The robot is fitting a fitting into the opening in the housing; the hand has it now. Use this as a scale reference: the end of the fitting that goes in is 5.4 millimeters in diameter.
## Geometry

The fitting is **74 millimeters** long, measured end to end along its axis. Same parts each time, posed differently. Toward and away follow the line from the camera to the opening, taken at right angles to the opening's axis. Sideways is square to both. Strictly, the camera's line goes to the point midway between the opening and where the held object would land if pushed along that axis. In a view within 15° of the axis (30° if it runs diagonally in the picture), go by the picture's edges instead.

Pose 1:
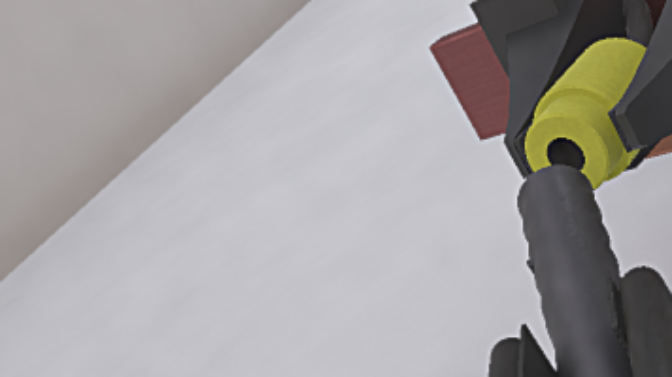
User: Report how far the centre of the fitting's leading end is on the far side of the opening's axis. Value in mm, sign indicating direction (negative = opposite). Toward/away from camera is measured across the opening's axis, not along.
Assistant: -1.8

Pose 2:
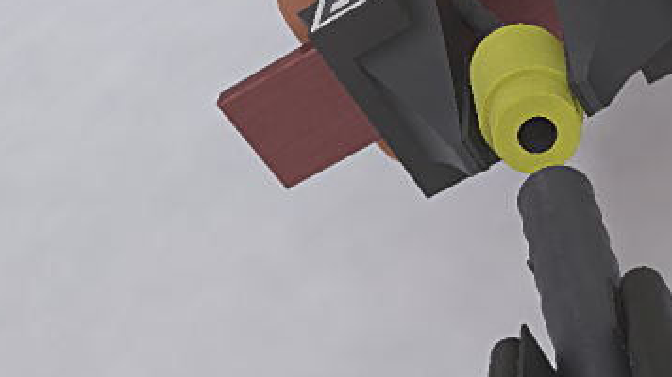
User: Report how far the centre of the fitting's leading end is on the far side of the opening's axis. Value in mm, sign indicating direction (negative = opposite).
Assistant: 0.0

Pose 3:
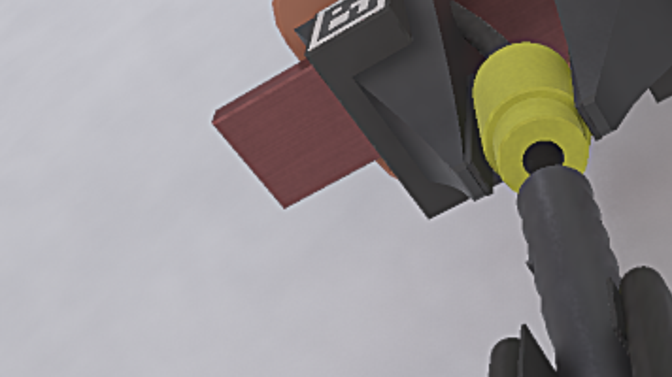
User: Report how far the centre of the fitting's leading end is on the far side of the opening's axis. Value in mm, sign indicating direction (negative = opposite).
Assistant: 0.1

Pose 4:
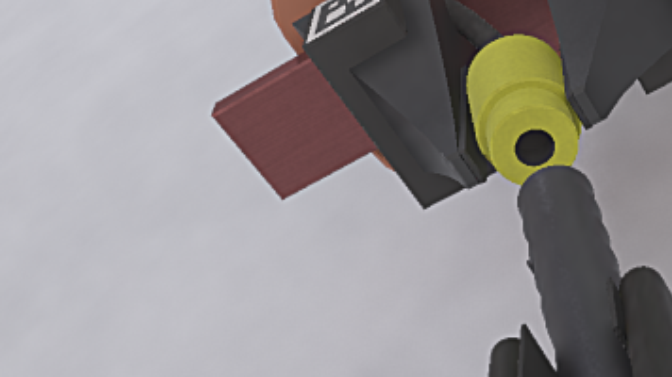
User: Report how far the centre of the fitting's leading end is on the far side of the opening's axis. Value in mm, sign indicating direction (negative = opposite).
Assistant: -0.8

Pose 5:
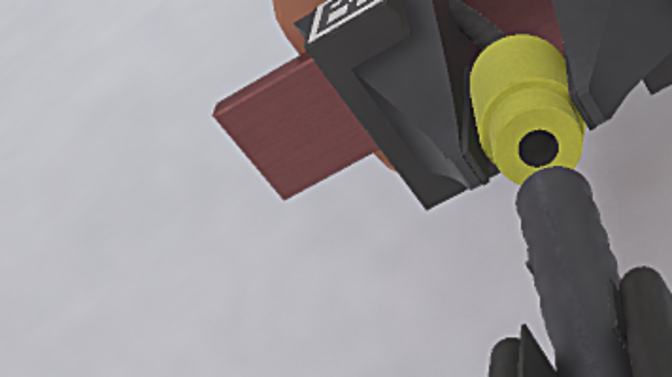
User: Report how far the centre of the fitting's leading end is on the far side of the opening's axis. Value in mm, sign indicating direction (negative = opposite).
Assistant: 0.0

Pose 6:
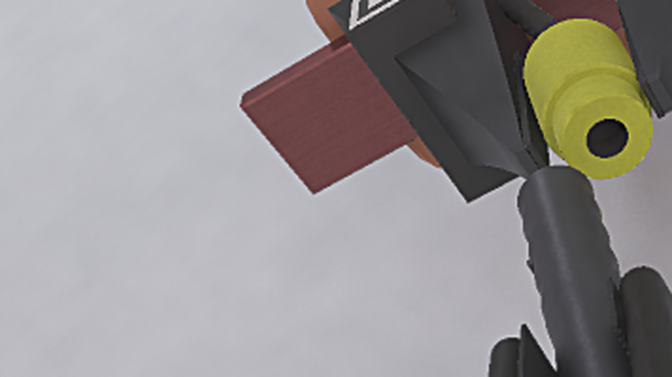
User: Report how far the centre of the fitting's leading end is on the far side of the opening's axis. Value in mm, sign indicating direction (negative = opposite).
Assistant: 1.3
